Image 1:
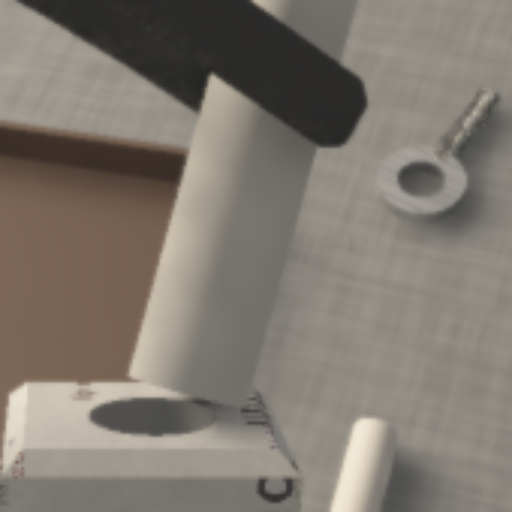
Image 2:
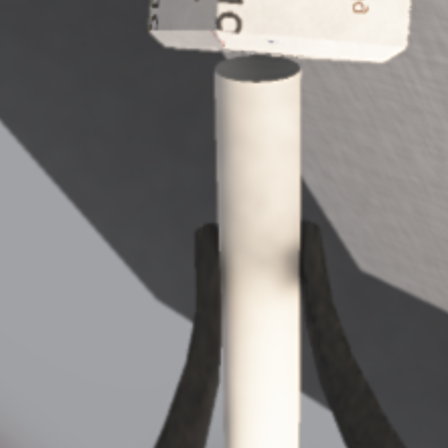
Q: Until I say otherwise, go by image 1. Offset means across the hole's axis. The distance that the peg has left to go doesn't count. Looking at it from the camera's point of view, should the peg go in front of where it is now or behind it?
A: front

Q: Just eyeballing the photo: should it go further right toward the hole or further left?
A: It should go further left.

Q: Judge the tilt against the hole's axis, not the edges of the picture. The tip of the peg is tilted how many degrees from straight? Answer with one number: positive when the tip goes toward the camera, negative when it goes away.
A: +13.4°

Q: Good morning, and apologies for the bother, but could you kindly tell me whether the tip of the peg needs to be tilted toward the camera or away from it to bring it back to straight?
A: Away

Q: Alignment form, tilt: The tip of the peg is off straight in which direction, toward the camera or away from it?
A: The tip is off straight by 13.4° toward the camera.

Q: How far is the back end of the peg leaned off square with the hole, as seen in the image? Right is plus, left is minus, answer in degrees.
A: 14.3°

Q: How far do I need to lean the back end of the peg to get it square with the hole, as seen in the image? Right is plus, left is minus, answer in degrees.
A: -14.3°
